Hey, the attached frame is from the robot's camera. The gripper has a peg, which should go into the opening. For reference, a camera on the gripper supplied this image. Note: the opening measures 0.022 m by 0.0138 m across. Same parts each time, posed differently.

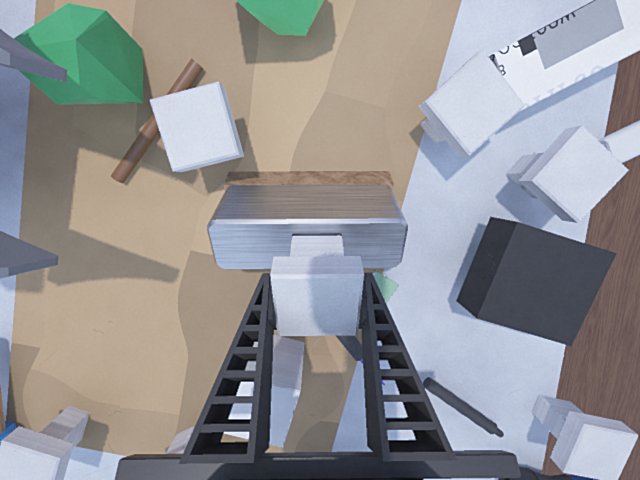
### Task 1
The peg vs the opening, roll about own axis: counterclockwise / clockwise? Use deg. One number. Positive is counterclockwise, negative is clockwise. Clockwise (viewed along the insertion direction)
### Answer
0
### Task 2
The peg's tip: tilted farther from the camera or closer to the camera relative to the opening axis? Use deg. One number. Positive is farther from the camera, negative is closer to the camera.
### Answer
0
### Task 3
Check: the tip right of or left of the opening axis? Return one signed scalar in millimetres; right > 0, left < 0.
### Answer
0
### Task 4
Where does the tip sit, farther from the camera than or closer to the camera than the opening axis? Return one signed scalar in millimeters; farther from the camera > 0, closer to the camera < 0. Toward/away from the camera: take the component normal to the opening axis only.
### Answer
0
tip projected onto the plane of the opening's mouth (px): (317, 246)

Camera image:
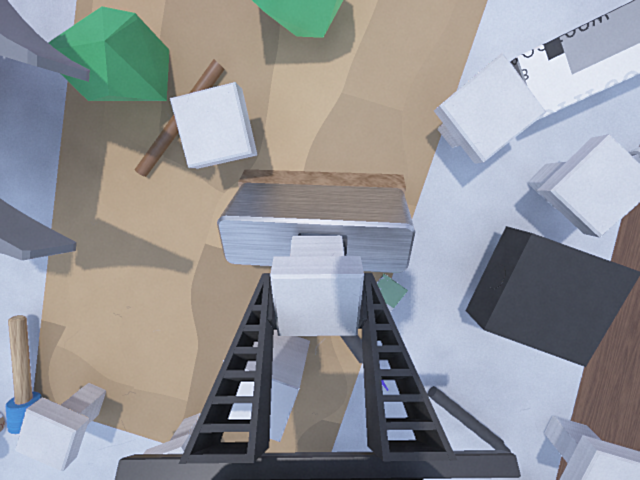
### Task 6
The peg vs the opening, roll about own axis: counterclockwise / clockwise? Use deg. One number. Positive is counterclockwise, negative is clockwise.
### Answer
0
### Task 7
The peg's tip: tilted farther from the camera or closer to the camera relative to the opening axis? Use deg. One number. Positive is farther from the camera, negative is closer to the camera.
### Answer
1
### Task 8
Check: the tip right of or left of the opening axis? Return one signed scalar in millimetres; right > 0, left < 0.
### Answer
-2
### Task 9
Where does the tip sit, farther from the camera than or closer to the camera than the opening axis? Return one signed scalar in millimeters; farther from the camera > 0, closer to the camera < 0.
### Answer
-1
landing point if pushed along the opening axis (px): (317, 244)

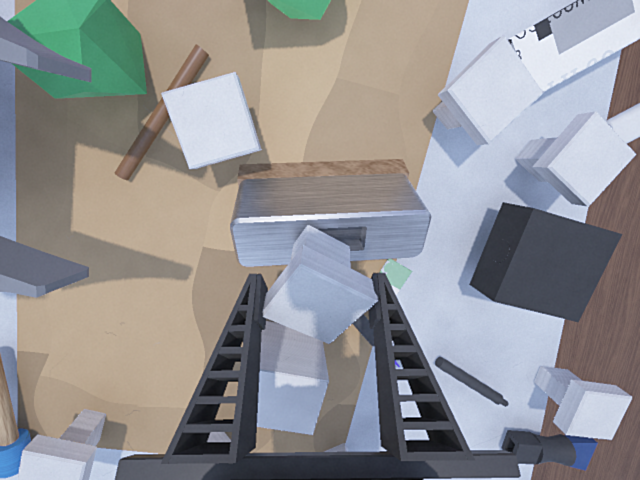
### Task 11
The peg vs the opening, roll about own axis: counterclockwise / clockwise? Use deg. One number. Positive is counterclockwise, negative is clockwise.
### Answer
-31
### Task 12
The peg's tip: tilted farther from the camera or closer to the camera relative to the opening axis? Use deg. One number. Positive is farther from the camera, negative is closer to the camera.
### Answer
2
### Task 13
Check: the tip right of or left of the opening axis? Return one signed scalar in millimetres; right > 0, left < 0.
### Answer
-9
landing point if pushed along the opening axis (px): (321, 242)

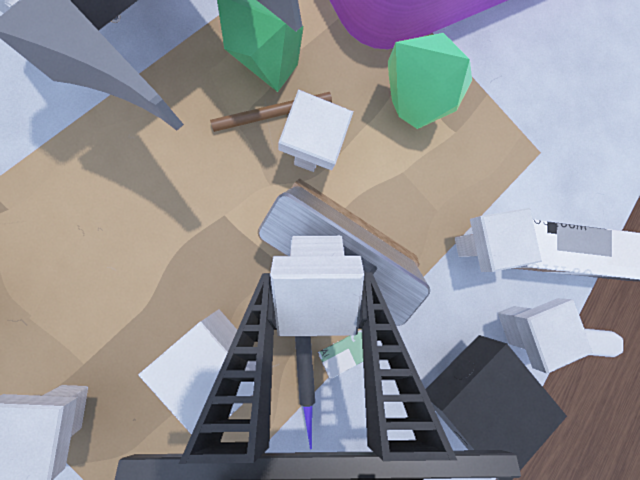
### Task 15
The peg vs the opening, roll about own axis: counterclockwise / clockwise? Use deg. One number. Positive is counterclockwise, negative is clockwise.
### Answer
32
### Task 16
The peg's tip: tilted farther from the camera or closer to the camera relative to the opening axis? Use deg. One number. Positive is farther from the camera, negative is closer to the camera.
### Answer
-19
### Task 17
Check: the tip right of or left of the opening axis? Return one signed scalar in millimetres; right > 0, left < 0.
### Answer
-17
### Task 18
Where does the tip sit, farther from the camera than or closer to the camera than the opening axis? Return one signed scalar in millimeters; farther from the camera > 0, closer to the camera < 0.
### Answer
-10
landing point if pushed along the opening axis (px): (319, 241)

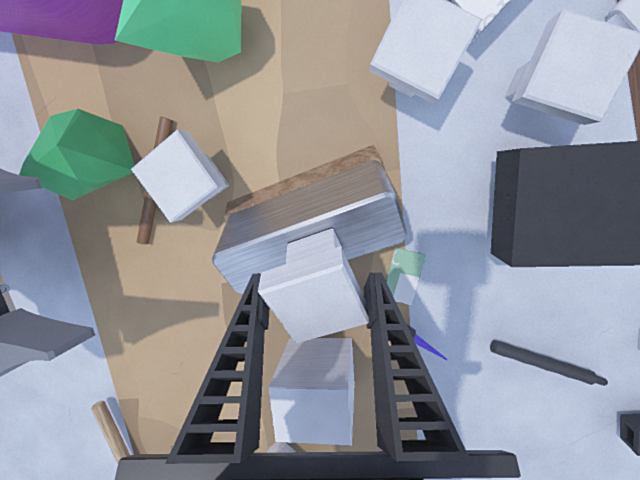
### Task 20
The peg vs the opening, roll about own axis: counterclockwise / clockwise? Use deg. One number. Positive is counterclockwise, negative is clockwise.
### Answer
0
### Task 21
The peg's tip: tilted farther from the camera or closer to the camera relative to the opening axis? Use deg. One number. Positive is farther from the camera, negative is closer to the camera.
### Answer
0
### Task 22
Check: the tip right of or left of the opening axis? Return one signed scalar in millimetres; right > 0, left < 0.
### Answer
0
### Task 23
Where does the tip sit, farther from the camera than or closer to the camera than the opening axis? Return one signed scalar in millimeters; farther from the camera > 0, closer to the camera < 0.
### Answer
0
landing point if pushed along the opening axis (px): (315, 246)

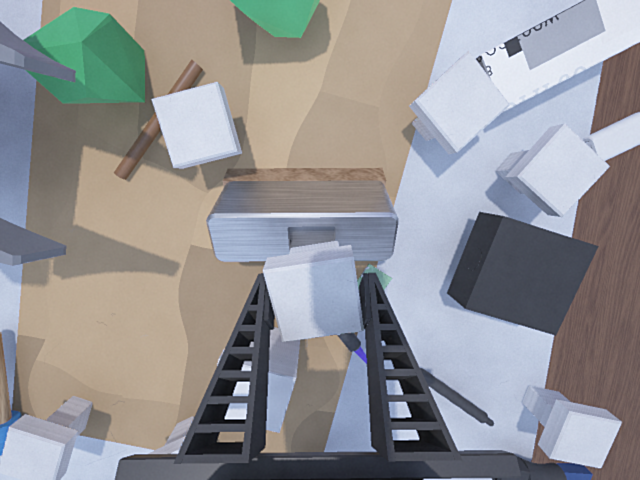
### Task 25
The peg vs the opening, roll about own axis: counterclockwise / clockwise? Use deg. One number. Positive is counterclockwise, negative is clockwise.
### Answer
9
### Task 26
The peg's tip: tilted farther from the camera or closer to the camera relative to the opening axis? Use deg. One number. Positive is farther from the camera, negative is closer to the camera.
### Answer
12
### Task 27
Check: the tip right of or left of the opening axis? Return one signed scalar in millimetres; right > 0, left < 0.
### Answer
2
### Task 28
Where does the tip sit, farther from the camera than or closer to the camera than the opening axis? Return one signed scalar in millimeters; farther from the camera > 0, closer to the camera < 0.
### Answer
4
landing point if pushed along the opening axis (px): (316, 245)
